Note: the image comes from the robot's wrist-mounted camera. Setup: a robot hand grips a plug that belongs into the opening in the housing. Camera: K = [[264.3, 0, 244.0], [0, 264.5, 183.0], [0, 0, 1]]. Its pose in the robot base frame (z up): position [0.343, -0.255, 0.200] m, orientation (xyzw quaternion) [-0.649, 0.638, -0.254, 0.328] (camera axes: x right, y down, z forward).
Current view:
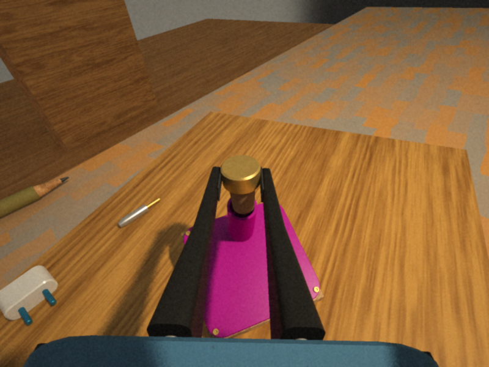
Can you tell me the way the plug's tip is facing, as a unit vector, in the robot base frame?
[0.02, 0.04, -1.00]
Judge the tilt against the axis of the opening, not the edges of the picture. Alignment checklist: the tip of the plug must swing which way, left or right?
left
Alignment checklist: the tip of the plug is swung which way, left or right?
right
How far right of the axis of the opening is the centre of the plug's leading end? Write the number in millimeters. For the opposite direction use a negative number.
1.0
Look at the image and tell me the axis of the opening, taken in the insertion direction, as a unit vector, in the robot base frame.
[0.30, 0.13, -0.95]
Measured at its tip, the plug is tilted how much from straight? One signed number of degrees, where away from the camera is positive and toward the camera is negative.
-16°
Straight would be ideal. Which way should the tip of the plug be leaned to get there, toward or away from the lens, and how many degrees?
Away from the lens, 16°
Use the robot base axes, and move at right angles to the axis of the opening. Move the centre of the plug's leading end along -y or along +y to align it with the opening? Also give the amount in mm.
+y, 1.0 mm
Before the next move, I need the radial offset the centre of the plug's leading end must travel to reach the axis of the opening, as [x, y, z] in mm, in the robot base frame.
[0.6, 1.0, 0.3]
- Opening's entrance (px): (242, 206)
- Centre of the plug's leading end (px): (243, 205)
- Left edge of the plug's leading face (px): (232, 205)
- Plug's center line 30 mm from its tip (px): (240, 172)
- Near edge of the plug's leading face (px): (242, 213)
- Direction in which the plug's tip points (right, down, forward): [0.05, 0.73, 0.68]
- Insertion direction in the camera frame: [-0.03, 0.52, 0.86]
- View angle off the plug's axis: 43°
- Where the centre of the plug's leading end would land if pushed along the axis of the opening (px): (243, 207)
